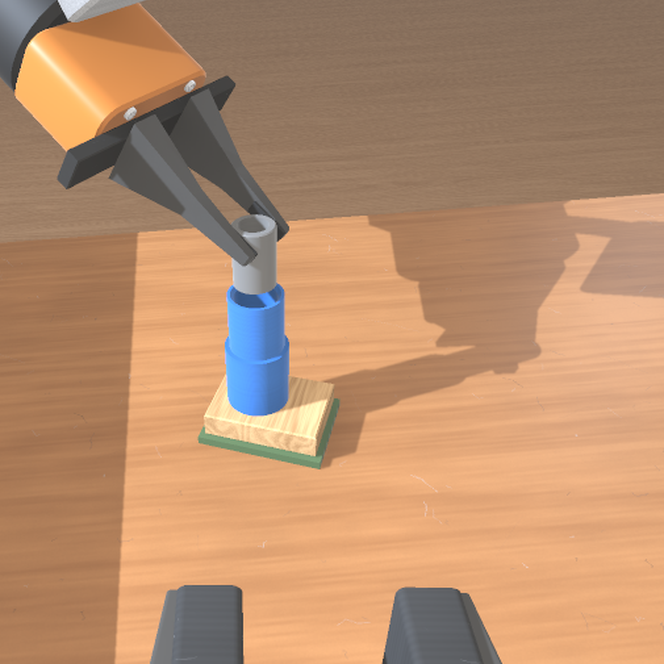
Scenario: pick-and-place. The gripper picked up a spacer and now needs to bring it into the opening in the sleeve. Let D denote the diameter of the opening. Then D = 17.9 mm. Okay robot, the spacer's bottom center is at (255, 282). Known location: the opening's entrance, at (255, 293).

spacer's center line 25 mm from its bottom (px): (253, 226)
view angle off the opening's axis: 56°
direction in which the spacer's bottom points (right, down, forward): [0.05, 0.81, 0.59]
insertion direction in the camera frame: [0.04, 0.81, 0.59]
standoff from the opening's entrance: 5.5 mm
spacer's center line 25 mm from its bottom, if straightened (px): (253, 226)
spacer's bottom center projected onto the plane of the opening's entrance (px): (255, 293)
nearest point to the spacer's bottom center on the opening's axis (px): (255, 282)
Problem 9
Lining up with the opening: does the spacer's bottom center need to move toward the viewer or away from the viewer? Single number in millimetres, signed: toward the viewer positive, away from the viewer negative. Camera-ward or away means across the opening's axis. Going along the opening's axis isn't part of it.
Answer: -0.2
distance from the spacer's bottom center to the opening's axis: 0.2 mm
